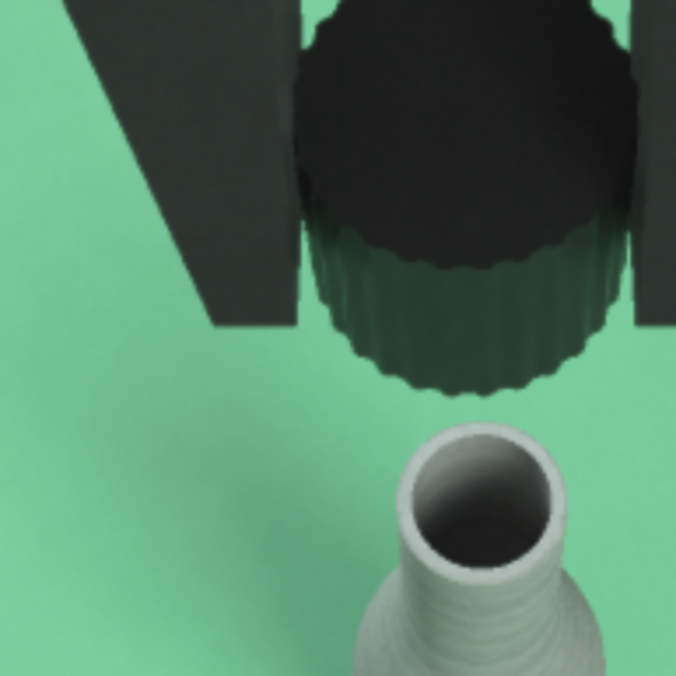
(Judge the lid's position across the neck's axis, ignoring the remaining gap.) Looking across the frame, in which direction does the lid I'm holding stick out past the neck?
To the left.
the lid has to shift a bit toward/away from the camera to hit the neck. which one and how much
toward, 2.6 mm
